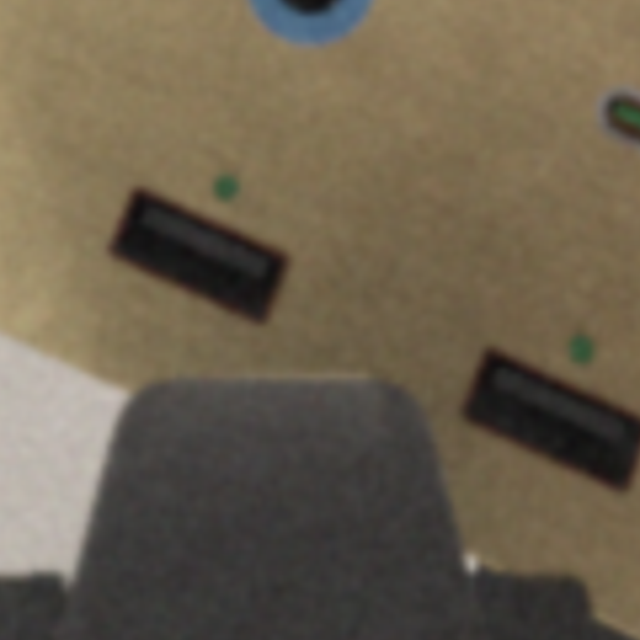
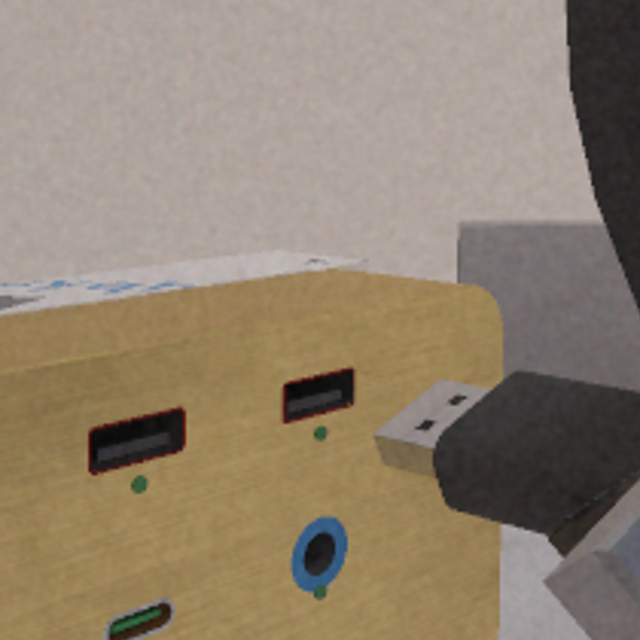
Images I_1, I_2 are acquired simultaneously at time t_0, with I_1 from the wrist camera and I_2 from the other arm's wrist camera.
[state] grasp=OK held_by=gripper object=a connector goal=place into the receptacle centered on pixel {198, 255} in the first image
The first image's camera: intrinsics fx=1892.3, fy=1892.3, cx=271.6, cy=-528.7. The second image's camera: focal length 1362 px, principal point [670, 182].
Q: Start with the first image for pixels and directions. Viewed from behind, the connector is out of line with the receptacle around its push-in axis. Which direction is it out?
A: Counterclockwise
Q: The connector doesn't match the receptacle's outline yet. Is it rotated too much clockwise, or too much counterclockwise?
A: It's rotated too much counterclockwise.
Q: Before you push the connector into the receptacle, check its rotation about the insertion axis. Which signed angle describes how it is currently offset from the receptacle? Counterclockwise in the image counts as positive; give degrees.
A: +23°
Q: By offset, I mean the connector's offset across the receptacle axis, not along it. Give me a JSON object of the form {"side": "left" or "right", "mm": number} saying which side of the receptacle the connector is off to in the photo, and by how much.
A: {"side": "right", "mm": 6.8}
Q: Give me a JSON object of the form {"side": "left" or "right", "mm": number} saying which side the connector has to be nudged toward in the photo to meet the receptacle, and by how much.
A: {"side": "left", "mm": 6.8}
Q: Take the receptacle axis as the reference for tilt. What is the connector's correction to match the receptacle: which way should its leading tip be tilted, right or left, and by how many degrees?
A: Right, 3 degrees
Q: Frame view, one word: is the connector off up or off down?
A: down
